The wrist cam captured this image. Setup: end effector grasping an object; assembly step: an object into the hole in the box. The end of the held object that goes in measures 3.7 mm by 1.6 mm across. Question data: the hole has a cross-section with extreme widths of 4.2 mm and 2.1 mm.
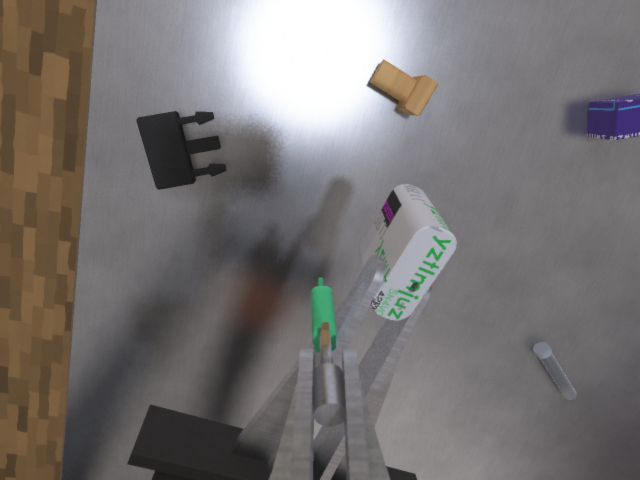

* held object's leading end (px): [320, 282]
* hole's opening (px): [413, 287]
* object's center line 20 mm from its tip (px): [323, 326]
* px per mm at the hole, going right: 3.2
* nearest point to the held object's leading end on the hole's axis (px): [415, 293]
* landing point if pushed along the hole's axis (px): [320, 276]
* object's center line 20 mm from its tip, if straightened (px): [323, 326]
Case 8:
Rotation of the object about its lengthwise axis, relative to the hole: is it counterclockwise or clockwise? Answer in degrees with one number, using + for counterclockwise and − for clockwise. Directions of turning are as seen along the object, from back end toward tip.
26
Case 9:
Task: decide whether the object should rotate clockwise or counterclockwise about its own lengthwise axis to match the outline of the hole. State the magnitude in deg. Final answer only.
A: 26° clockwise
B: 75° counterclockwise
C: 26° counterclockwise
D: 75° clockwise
A
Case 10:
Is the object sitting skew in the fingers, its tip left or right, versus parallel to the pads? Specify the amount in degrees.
3° left
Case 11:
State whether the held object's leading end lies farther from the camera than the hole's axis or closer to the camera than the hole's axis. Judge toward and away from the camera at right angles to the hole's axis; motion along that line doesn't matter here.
closer
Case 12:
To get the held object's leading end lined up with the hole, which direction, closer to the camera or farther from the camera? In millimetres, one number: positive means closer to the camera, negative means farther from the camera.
-11.9
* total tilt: 0°
